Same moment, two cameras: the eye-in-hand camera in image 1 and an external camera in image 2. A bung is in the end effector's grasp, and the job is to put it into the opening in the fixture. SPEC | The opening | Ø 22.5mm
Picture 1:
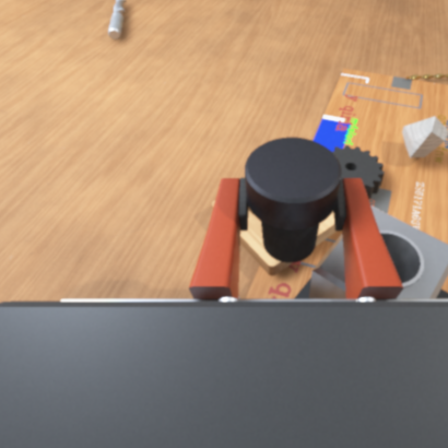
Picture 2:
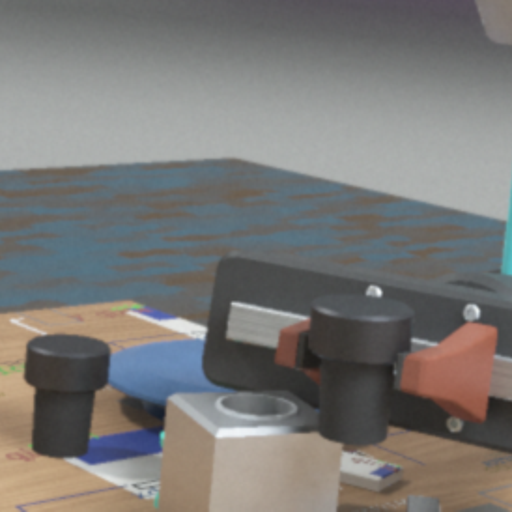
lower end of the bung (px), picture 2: (352, 434)
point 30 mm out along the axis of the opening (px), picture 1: (408, 203)
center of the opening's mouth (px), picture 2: (256, 405)
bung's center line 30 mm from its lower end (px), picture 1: (292, 185)
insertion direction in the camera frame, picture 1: [0.00, 0.69, 0.72]
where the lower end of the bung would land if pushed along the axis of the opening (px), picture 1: (289, 241)
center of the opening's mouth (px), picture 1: (389, 257)
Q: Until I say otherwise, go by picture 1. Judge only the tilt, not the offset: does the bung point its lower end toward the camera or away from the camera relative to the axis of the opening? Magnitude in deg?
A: toward, 1 deg
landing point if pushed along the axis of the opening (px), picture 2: (352, 435)
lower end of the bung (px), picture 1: (289, 240)
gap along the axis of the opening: 0.3 mm
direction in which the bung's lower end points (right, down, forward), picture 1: [0.00, 0.70, 0.72]
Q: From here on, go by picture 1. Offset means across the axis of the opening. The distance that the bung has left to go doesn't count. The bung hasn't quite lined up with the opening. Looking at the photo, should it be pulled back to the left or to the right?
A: It should be pulled back to the right.
